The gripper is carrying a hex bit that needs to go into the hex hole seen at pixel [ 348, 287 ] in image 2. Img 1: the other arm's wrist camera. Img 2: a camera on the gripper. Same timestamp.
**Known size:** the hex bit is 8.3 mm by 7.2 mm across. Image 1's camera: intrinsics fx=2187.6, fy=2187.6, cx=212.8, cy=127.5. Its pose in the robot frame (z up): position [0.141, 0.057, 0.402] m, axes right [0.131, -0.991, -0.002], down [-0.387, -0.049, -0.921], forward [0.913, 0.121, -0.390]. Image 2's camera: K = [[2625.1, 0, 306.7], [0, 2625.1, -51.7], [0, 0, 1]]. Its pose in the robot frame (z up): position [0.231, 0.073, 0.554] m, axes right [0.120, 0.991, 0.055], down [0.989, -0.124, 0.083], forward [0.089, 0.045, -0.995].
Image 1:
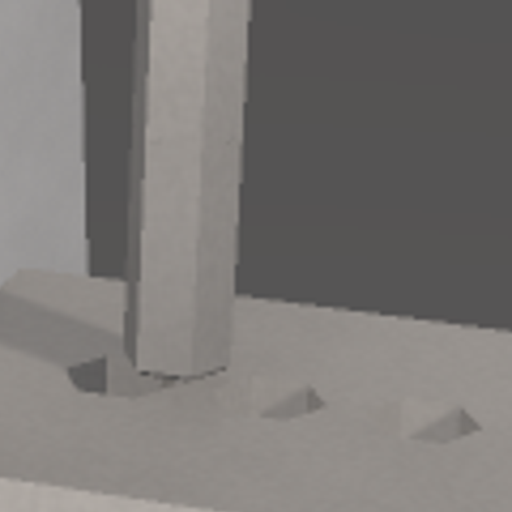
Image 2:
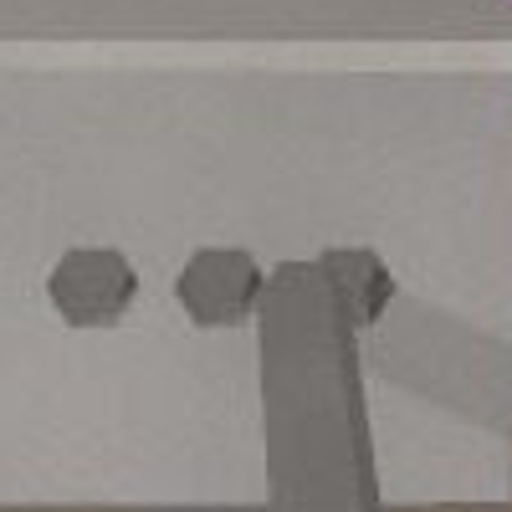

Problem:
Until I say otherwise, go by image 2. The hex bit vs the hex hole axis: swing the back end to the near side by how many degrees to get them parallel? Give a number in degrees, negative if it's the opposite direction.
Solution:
0

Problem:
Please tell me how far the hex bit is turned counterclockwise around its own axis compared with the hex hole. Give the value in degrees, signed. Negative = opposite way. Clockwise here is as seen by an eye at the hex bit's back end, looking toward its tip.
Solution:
0

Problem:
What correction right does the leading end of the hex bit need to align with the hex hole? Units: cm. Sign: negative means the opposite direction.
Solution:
0.42

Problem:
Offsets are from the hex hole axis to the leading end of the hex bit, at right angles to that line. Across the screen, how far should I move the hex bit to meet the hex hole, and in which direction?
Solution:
4.2 mm to the right
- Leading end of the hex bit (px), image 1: (176, 363)
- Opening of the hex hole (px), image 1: (120, 376)
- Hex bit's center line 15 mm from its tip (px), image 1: (185, 170)
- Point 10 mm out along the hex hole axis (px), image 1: (125, 250)
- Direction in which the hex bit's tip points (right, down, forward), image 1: [-0.05, 0.96, 0.26]
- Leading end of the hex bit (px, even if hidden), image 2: (302, 296)
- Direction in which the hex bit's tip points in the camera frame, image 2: [-0.04, -0.23, 0.97]
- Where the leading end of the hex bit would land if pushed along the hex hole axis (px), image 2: (301, 290)
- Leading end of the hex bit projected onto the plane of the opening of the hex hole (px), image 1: (175, 383)

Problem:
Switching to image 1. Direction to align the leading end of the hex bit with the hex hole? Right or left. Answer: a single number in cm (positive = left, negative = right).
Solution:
0.41

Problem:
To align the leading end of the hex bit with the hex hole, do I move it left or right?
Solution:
Left
